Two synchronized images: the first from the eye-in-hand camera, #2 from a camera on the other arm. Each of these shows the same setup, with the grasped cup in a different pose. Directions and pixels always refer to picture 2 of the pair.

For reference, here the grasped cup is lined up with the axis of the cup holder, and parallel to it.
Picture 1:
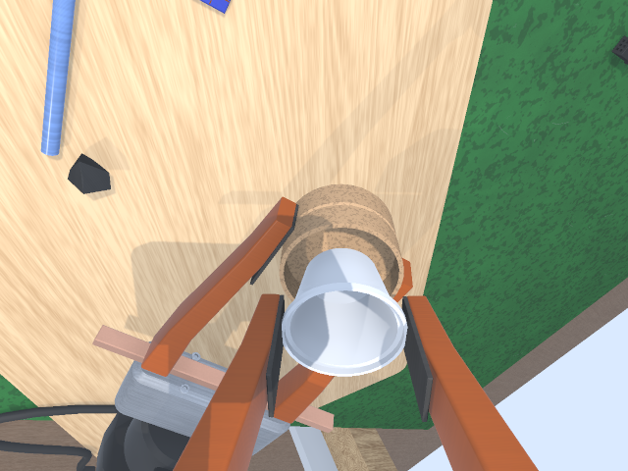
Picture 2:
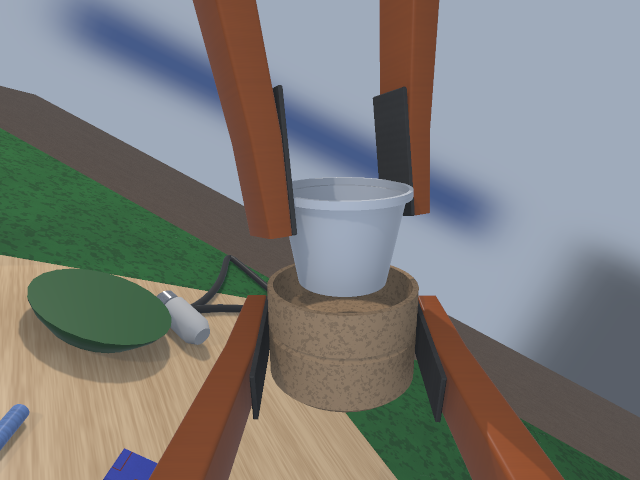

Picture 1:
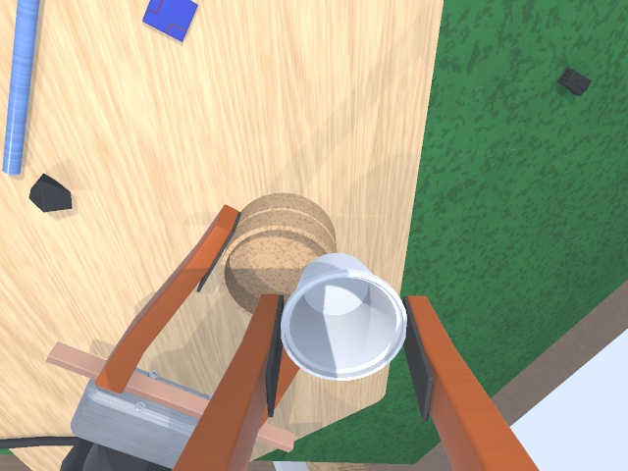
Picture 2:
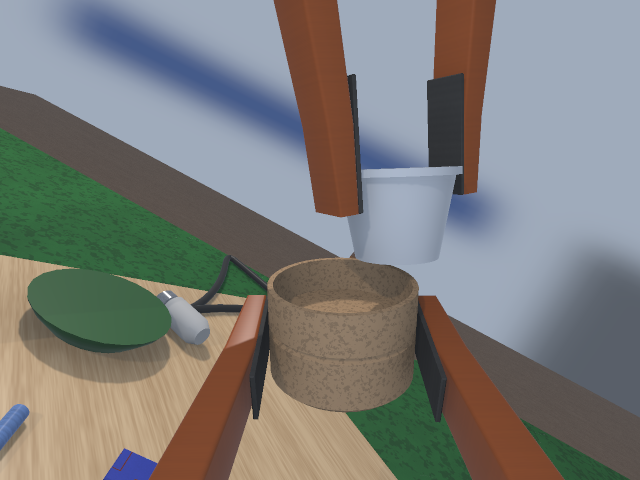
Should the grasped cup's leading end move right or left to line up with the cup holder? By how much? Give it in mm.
Left, 15 mm
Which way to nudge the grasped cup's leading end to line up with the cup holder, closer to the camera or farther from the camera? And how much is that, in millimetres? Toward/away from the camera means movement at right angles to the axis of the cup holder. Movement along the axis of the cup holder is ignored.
Closer, 11 mm
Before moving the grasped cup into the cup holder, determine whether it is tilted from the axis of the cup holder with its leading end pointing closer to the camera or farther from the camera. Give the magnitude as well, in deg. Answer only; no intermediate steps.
Closer, 7°
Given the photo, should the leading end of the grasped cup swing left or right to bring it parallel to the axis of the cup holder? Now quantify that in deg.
Left, 2°
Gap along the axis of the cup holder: 4 mm
